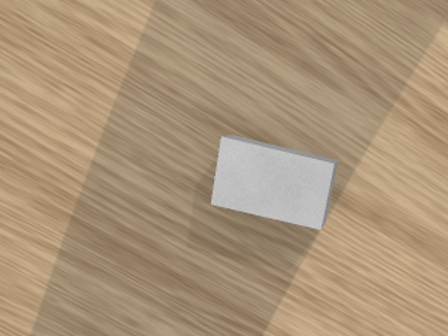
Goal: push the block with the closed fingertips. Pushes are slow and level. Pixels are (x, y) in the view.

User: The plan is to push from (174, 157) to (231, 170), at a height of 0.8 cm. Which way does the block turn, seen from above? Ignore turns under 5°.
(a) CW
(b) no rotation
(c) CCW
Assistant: b
